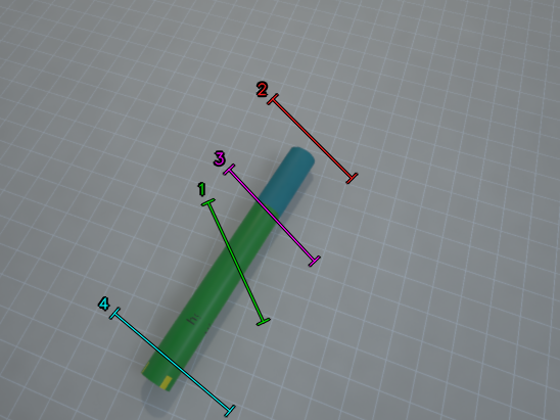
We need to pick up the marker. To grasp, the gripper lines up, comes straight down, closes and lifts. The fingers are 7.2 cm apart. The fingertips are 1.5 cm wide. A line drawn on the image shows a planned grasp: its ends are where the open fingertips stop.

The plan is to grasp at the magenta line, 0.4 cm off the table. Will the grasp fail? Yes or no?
No
